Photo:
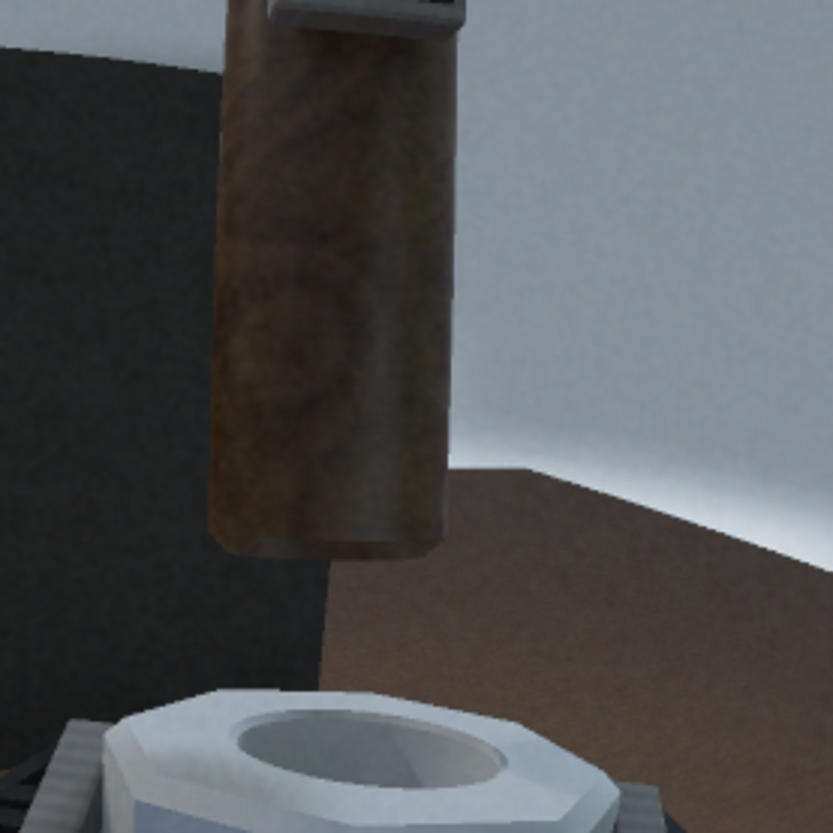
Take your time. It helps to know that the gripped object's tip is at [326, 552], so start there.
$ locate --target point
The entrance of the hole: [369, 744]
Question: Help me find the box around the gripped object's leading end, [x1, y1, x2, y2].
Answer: [228, 545, 424, 560]
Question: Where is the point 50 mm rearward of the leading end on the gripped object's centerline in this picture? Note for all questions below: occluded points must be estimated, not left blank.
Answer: [340, 85]
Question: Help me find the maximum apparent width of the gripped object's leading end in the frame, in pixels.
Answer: 196 px
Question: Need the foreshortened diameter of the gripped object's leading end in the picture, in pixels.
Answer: 14 px
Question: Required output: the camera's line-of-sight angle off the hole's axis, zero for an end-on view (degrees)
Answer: 75°
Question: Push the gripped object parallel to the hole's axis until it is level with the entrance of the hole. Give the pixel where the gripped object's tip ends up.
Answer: [309, 727]
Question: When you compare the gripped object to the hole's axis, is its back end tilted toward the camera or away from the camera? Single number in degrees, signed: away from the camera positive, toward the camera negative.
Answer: +1
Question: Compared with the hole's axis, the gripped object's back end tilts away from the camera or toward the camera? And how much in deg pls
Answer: away, 1°
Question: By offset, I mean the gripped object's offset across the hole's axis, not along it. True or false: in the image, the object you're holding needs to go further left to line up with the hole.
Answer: False
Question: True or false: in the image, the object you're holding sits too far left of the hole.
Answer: True
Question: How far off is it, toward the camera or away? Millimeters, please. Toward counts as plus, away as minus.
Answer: -4.4 mm
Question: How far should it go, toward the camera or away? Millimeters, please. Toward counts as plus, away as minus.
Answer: +4.4 mm
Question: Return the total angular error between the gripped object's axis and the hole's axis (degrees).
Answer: 5°
